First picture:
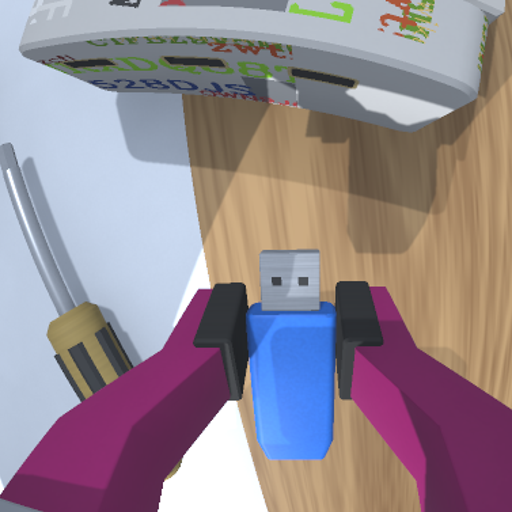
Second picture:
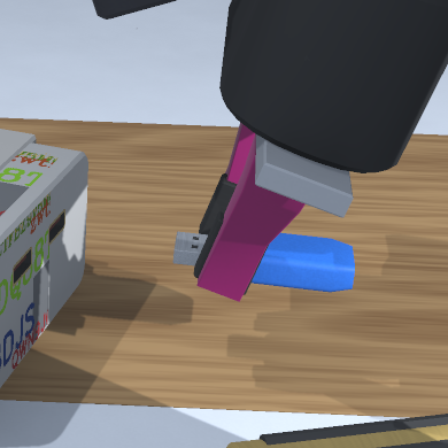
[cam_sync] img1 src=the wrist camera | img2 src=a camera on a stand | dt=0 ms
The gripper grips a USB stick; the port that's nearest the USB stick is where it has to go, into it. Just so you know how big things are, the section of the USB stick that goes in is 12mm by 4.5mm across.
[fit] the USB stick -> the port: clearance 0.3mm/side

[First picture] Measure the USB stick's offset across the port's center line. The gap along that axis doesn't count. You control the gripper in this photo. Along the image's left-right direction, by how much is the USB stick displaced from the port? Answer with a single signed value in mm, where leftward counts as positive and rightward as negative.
-1 mm
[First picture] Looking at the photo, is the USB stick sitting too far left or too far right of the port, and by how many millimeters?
Too far right, 1 mm
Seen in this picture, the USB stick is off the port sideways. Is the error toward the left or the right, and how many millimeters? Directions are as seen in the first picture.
Toward the right, 1 mm
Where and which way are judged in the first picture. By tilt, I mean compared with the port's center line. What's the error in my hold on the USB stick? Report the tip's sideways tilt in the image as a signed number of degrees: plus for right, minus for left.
-12°
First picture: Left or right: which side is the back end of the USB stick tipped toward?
Right
